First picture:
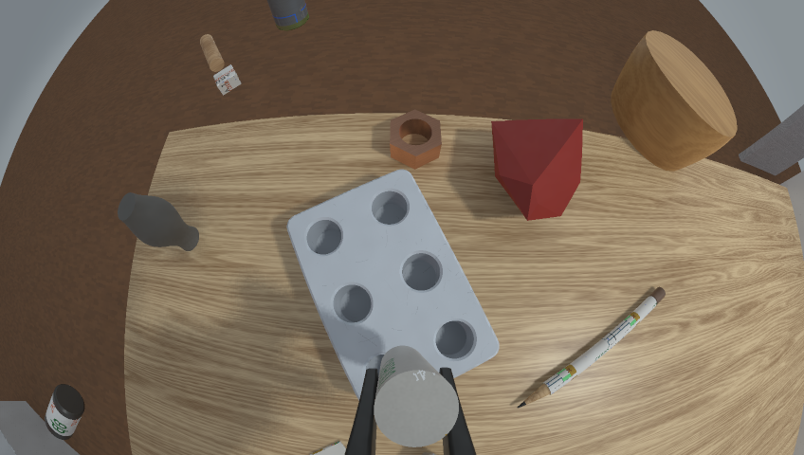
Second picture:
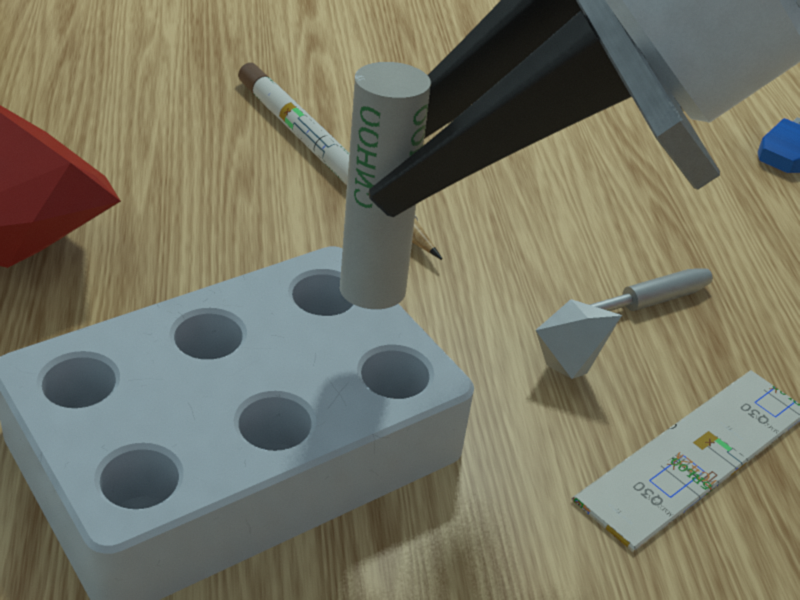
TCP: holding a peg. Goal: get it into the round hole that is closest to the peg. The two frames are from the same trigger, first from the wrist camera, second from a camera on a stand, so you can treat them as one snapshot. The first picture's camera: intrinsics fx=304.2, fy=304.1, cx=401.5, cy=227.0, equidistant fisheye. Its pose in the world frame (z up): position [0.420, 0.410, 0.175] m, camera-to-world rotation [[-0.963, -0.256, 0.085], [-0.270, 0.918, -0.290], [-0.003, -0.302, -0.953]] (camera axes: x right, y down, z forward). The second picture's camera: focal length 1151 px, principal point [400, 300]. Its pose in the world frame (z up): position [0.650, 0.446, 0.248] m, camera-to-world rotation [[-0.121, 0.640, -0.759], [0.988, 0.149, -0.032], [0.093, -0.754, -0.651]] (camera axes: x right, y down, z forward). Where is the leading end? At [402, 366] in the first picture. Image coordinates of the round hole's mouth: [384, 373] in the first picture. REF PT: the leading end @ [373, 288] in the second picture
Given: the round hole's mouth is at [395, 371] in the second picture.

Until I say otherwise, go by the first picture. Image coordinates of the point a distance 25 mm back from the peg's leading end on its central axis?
[406, 378]
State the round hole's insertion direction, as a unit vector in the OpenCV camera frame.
[0.00, 0.30, 0.95]
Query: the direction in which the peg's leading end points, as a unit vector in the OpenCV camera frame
[-0.05, 0.30, 0.95]
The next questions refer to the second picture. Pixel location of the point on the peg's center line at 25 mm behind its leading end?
[380, 210]
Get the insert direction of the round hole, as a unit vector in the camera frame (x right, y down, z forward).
[-0.09, 0.75, 0.65]
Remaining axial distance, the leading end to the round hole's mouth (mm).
22.6 mm
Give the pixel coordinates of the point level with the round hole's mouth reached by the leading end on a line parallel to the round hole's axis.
[366, 350]
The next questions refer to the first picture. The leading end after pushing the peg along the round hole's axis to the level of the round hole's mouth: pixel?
[402, 359]
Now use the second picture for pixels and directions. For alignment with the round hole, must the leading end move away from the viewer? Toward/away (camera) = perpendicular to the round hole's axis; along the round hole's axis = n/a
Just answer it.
No
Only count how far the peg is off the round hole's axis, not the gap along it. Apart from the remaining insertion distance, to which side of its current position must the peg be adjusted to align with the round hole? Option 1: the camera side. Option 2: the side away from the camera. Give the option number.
1
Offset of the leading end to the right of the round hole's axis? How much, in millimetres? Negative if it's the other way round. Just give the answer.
-8.7
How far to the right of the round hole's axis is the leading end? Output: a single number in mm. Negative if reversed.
-8.7
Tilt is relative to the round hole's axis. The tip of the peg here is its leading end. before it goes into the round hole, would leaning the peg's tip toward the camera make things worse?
yes
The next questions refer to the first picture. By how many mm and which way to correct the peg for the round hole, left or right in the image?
8.8 mm left
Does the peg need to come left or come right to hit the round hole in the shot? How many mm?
Left, 8.8 mm
